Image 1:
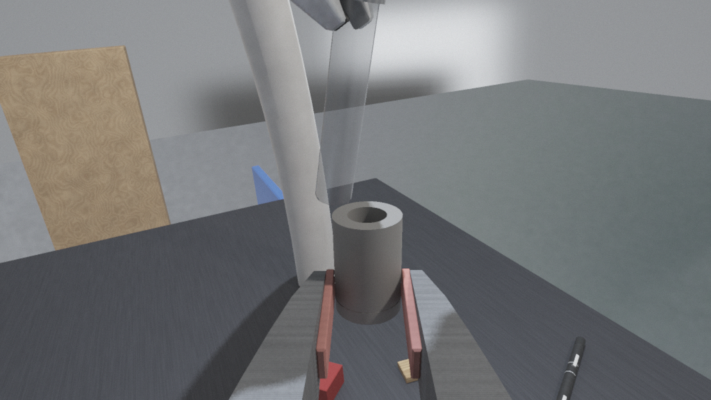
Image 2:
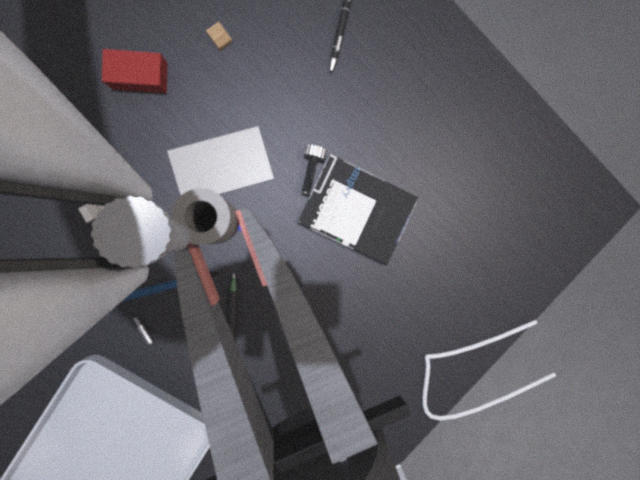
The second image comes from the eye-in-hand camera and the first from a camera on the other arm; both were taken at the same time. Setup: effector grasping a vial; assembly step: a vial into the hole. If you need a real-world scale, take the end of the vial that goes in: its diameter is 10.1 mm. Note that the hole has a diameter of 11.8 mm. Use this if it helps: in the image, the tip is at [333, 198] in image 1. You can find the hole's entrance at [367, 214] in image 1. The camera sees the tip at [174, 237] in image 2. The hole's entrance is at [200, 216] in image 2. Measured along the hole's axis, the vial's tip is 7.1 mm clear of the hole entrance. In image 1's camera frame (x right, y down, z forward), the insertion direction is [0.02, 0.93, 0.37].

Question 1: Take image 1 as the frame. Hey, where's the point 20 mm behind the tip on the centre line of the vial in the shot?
[341, 128]
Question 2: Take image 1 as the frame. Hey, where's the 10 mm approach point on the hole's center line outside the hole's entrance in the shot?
[366, 182]
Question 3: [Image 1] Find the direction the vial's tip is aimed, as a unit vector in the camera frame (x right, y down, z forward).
[-0.13, 0.90, 0.42]
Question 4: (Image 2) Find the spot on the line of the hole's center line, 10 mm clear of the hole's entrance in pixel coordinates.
[194, 214]
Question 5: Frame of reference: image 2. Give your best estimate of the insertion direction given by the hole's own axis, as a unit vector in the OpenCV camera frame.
[-0.12, 0.00, 0.99]
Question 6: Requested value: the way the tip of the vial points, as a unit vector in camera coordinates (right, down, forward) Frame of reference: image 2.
[-0.28, 0.01, 0.96]
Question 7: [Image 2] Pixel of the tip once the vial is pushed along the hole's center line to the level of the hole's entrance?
[180, 237]
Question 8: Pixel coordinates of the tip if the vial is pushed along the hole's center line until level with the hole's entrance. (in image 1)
[333, 221]
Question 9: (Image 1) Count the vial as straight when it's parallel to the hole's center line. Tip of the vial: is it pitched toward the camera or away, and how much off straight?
Away, 3°
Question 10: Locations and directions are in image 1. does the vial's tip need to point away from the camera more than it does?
no
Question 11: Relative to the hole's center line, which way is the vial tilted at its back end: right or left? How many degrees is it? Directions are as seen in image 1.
9° right
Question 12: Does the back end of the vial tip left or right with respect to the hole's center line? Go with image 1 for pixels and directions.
Right
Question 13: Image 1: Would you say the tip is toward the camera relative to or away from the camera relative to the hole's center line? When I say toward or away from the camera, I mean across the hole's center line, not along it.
Toward
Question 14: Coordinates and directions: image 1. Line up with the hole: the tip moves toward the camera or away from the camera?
Away
